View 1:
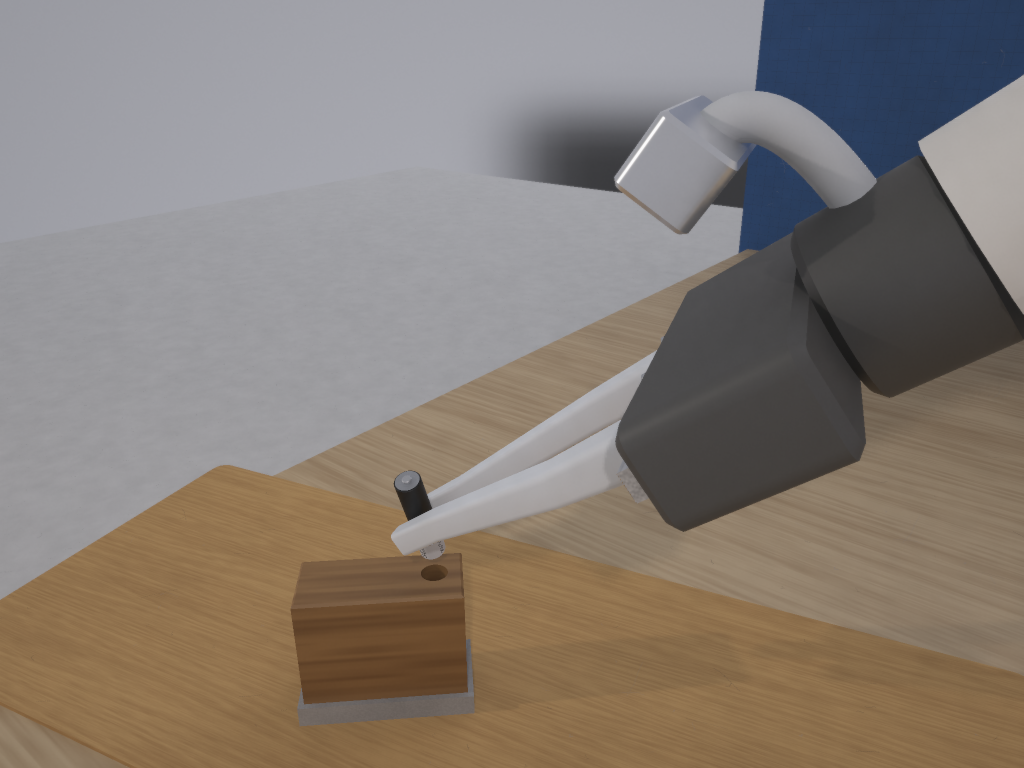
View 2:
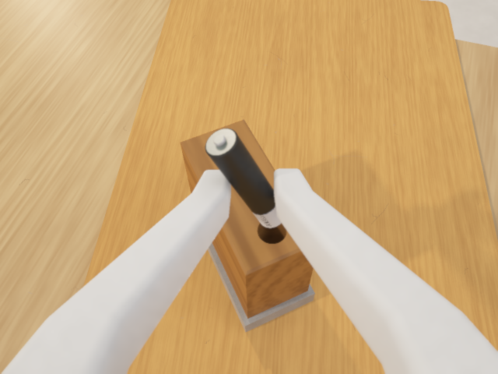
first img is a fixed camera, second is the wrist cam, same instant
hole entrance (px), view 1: [434, 572]
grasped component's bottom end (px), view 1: [433, 549]
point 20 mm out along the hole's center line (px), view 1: [432, 531]
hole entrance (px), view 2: [272, 230]
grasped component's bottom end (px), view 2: [272, 215]
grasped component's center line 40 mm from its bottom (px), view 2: [226, 149]
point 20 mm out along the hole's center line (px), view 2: [273, 203]
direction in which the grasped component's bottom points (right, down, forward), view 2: [0.38, 0.53, 0.76]
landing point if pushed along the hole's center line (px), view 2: [272, 230]
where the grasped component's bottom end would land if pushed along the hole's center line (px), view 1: [434, 572]

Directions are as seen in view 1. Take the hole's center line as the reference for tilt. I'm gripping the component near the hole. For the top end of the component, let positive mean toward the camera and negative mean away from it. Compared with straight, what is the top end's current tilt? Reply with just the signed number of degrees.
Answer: 19

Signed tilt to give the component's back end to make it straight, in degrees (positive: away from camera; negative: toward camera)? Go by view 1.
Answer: +19°

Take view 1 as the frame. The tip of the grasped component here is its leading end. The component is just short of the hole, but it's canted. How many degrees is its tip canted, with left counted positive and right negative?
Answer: -11°

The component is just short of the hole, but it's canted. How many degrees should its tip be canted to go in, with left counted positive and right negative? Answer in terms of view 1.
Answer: +11°
